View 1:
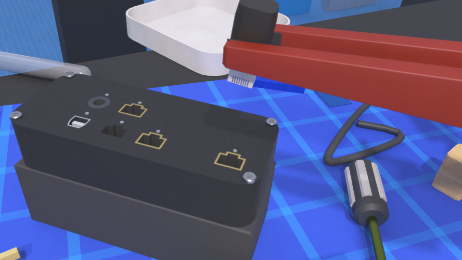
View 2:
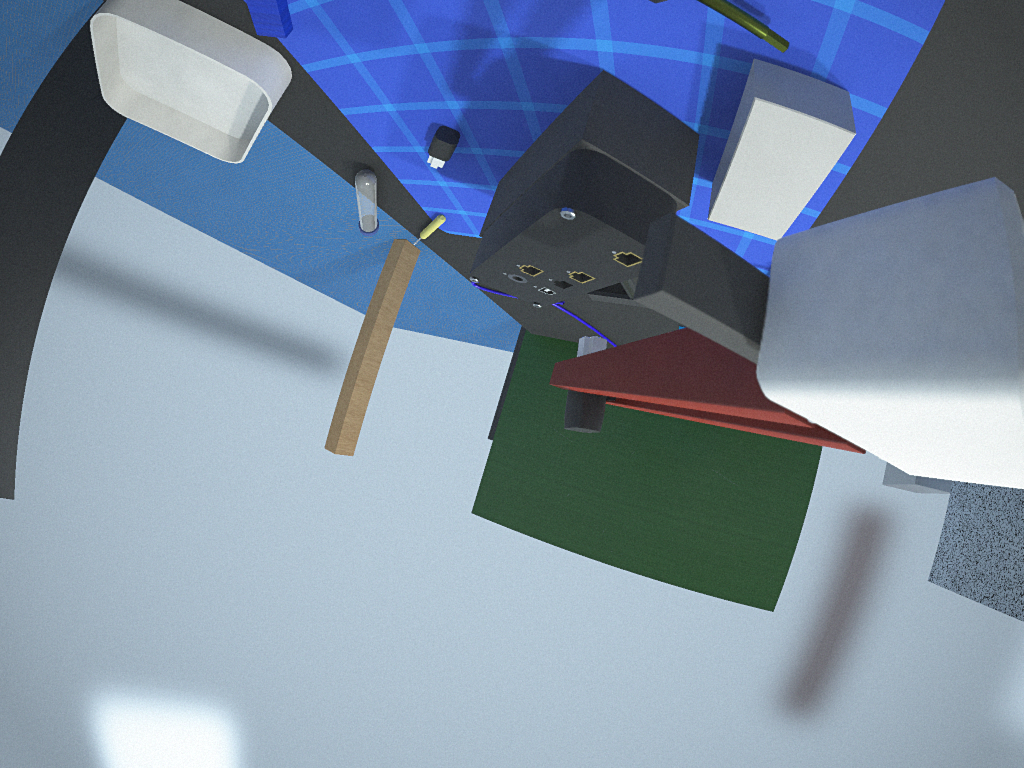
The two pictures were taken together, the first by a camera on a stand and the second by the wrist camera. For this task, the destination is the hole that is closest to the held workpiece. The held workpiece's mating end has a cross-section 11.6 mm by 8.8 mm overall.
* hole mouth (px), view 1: (230, 161)
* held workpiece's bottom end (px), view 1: (241, 81)
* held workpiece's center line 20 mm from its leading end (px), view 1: (250, 43)
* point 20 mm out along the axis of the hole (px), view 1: (233, 129)
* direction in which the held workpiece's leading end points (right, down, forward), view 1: [-0.17, 0.71, 0.69]
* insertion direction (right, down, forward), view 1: [-0.07, 0.80, 0.60]
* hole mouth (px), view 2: (629, 259)
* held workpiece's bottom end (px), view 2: (593, 340)
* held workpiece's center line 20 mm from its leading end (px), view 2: (587, 386)
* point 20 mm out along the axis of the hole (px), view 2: (619, 299)
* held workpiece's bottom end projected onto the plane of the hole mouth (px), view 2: (616, 252)
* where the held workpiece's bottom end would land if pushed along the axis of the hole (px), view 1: (234, 152)
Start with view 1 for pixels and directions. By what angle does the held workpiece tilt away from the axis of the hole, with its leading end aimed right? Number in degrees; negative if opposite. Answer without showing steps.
-6
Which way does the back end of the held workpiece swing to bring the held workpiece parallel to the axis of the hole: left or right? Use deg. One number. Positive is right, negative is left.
-6
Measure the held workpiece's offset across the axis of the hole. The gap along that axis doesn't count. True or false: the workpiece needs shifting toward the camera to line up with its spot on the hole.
True
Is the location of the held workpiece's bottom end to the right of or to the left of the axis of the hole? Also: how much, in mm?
1.7 mm right
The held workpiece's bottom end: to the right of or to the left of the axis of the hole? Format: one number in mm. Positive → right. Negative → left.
1.7
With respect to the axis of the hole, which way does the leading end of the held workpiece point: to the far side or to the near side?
far side
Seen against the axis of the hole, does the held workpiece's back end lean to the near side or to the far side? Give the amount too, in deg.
7° to the near side
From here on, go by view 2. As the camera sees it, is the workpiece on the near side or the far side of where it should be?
the near side
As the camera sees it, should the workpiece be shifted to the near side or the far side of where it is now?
the far side
